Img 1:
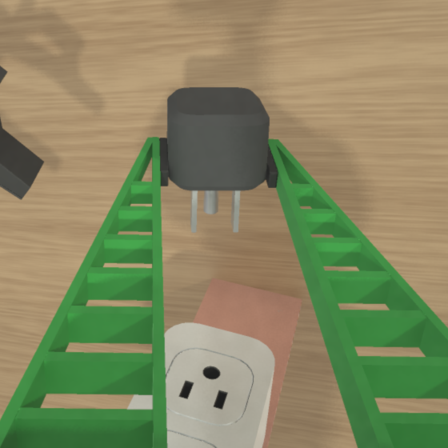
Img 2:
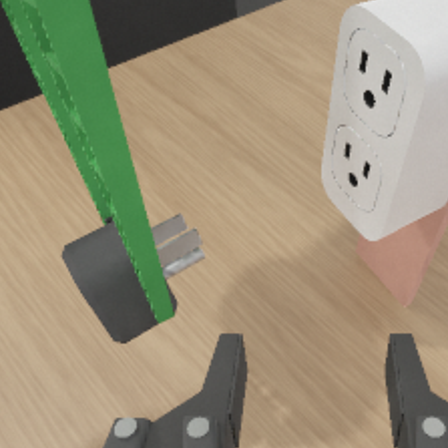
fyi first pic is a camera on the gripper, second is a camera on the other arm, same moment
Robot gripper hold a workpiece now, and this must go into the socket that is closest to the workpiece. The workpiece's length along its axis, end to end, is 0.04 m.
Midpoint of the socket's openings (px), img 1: [207, 384]
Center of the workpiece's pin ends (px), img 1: [212, 220]
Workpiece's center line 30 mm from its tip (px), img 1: [215, 131]
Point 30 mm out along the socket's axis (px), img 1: [212, 320]
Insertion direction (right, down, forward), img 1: [-0.02, 0.90, 0.44]
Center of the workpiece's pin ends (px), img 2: [196, 239]
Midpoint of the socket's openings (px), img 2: [354, 169]
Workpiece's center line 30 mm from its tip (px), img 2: [116, 283]
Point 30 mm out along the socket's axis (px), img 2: [293, 195]
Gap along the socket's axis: 71.5 mm
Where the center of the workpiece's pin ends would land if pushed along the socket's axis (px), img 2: [358, 169]
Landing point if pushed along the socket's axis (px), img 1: [200, 385]

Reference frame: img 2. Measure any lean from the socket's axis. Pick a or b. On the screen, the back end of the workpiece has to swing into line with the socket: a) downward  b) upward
b

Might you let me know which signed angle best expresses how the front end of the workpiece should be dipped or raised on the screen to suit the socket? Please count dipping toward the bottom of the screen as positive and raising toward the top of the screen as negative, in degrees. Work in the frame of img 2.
+5°

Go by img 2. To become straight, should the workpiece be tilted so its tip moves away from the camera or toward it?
It should be tilted so its tip moves away from the camera.

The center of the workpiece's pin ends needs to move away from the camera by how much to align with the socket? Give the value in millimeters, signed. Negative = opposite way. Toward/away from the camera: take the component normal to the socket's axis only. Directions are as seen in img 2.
2.6

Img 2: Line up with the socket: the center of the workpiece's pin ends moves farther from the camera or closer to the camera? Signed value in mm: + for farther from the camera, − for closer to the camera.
2.6

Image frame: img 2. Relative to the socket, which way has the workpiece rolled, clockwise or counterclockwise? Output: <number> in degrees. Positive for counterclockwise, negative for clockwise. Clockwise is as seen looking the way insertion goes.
20

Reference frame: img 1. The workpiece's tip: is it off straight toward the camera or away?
Toward, by 5°.

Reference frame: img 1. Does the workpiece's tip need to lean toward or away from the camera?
It needs to lean away from the camera.

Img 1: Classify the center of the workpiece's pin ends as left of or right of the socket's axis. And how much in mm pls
Left, 2.5 mm

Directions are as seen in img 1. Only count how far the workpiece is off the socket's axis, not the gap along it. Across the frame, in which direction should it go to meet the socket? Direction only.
right

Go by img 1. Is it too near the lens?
Yes
